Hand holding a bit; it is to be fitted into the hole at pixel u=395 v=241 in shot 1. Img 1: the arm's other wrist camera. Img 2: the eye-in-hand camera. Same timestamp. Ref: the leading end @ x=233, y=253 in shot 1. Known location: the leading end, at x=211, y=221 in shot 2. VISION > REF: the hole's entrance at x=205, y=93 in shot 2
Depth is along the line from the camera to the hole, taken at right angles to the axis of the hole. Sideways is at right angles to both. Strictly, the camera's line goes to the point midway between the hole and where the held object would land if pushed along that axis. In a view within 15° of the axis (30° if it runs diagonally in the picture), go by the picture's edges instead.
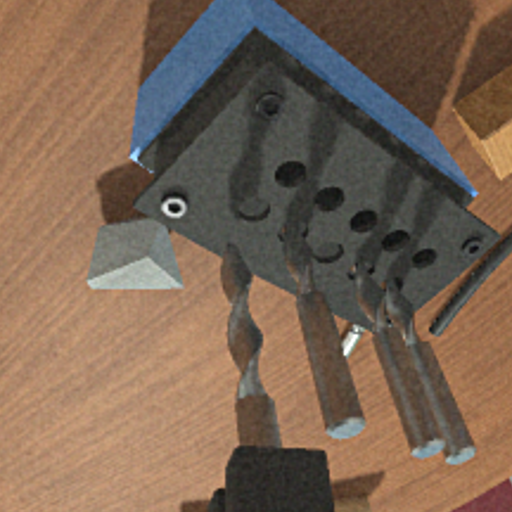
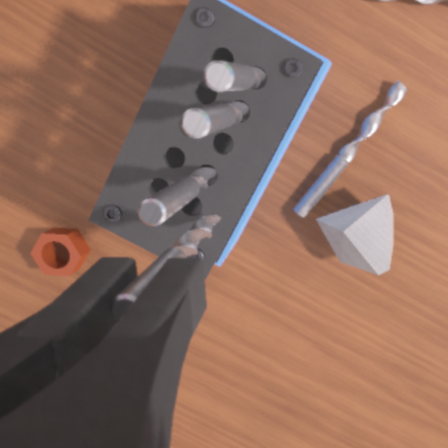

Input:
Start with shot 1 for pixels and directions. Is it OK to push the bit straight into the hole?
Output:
Not yet. Move the bit 30.5 mm to the right and 15.4 mm away from the viewer. Then slide it straight in.
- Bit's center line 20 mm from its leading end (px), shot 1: x=244, y=336
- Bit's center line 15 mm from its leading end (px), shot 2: x=196, y=236
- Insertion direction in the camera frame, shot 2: [0.01, -0.23, 0.97]
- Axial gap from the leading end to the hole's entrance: 5.2 mm
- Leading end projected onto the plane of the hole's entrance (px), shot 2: x=215, y=216
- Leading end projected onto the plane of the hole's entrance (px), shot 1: x=231, y=234
